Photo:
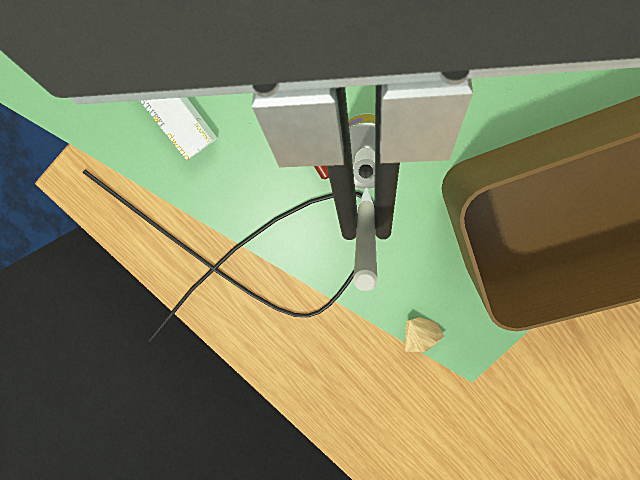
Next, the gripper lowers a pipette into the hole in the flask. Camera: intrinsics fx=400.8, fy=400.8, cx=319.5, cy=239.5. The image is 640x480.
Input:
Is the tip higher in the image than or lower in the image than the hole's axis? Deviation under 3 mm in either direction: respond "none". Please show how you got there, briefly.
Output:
Tip at [366, 188], hole at [365, 171]
Gap along the axis ≈ 7.7 mm
Pushed straight in, it lands at [366, 184]
Its miss has a component of 13.5 px down in the image
Scale that way ≈ 1.79 px/mm
Offset = 13.5 / 1.79 = 7.5 mm
Answer: lower

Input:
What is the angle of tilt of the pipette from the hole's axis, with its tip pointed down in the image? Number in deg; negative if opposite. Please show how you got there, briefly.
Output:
Tip at [366, 188]
50 mm back along its center line: [365, 222]
If it were straight, that would be at [365, 222]
The difference has a component of 0.0 px down in the image
At about 2.23 px/mm, that's 0.0 / 2.23 = 0.0 mm
Its back end leans asin(0.0 / 50) = 0° that way
Answer: 0

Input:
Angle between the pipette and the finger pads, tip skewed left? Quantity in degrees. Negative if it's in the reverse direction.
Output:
0

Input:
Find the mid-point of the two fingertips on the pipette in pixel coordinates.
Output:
[366, 222]

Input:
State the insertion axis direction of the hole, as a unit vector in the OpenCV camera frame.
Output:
[0.11, -0.40, 0.91]

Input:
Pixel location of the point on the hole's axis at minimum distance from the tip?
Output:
[365, 175]
